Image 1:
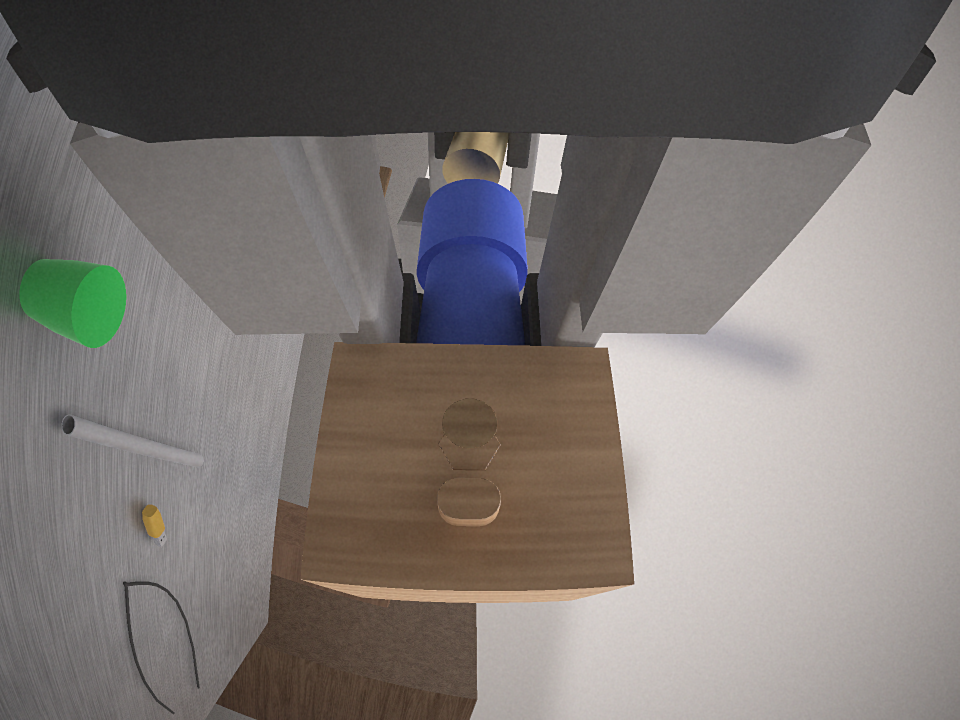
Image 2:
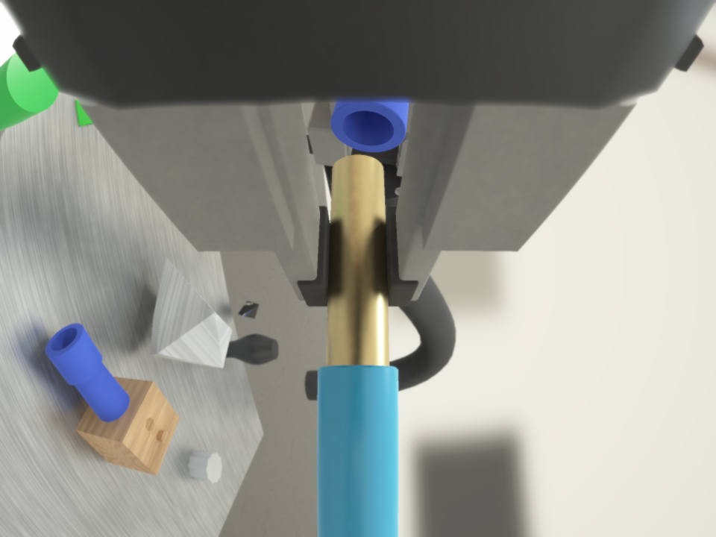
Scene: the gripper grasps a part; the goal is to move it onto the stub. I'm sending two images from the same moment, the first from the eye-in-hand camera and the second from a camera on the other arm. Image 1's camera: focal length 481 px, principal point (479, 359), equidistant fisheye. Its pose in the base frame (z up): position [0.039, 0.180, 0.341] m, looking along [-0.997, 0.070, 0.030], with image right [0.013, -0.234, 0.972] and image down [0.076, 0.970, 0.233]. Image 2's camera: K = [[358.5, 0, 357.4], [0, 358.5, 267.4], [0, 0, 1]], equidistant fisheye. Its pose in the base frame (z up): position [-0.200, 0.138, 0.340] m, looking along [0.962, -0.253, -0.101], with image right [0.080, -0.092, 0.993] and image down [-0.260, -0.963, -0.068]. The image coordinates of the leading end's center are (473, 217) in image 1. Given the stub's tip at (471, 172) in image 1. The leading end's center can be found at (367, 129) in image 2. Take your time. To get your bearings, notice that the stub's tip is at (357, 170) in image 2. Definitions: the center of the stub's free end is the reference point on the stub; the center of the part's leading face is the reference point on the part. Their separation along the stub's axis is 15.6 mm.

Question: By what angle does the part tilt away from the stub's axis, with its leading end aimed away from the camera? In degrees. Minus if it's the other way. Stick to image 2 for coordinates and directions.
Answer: 0
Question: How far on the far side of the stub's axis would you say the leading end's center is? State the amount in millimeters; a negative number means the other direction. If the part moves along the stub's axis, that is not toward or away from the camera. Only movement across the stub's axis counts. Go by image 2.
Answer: -2
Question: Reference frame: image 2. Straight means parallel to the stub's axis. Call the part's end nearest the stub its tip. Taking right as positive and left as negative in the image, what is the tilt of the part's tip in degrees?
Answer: -9°
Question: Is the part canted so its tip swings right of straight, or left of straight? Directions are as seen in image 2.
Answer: Left
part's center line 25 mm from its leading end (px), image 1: (471, 293)
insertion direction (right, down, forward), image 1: [0.16, -0.84, 0.52]
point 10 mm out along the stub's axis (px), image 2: (357, 146)
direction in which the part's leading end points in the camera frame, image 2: [-0.15, 0.93, -0.34]
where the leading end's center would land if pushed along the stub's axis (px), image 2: (368, 166)
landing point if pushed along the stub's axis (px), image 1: (482, 180)
